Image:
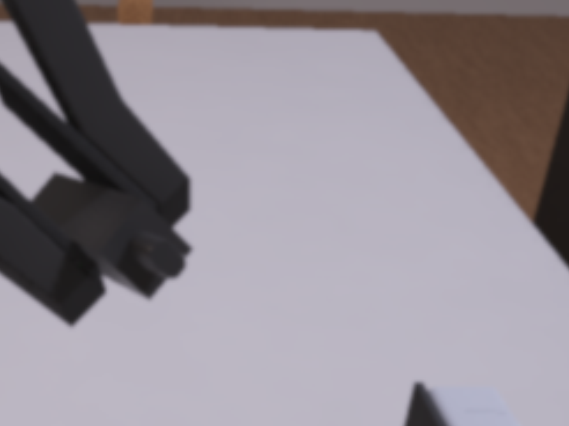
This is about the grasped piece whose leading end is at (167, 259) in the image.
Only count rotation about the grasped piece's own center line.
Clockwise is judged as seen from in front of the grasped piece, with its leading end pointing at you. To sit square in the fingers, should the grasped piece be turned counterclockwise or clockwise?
clockwise
